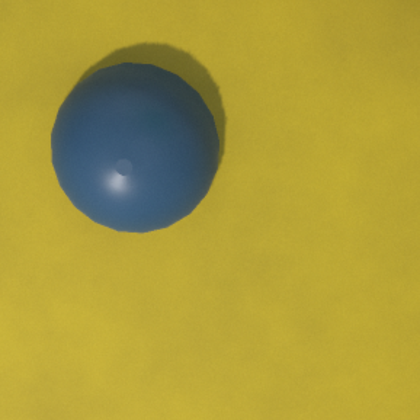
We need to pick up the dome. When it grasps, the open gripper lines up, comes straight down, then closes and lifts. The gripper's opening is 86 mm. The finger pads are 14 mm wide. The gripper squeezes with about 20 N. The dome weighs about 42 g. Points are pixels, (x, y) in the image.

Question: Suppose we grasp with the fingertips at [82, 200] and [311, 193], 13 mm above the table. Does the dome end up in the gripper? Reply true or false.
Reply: false
